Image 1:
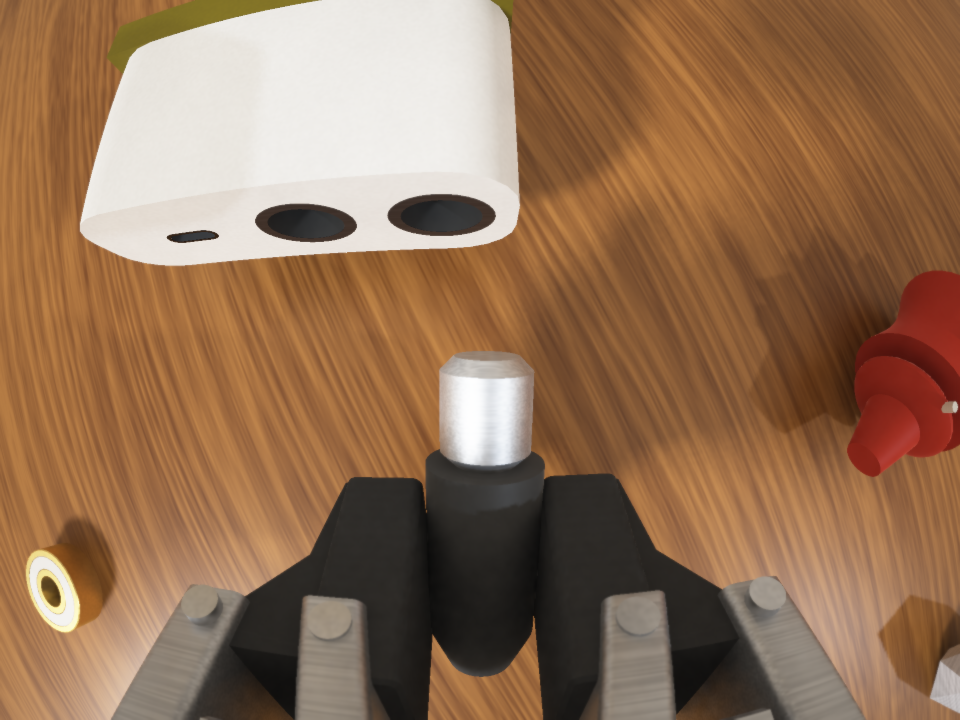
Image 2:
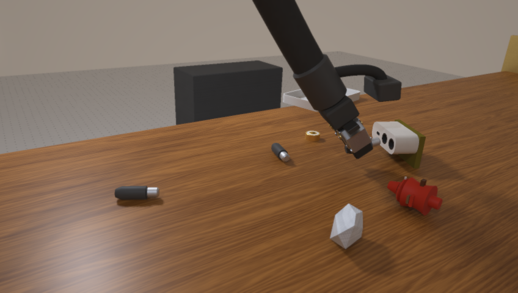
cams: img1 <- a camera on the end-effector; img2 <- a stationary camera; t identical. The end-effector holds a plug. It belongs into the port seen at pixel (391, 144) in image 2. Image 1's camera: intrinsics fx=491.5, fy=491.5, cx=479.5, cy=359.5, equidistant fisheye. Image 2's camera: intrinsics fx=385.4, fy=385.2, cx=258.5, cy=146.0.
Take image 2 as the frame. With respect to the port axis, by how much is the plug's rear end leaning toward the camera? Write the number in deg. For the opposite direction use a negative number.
-7.7
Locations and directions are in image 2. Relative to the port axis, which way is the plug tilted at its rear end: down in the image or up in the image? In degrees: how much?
down, 13.6°
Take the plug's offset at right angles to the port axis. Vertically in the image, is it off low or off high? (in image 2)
High
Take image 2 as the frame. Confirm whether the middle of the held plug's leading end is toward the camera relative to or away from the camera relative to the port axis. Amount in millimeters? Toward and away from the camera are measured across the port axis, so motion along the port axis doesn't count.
toward, 8.9 mm
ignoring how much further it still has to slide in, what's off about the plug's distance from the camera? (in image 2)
it's too close
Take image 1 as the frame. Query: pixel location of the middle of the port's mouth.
(441, 216)
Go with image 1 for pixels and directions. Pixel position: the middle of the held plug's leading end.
(487, 355)
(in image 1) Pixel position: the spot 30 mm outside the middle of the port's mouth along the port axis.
(441, 420)
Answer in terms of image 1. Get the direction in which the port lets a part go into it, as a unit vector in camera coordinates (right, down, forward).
[-0.01, -0.99, 0.11]
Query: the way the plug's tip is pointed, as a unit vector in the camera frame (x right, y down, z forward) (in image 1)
[0.02, -0.99, -0.16]
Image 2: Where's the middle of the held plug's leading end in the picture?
(379, 140)
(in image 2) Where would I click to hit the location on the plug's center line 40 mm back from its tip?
(351, 148)
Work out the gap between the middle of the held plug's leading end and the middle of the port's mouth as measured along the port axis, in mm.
22.0 mm
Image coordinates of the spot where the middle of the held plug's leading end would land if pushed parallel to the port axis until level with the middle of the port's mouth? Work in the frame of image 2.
(394, 140)
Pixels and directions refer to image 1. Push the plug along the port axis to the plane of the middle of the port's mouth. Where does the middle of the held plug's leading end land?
(484, 193)
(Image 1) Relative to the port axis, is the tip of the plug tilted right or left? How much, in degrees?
right, 1.2°
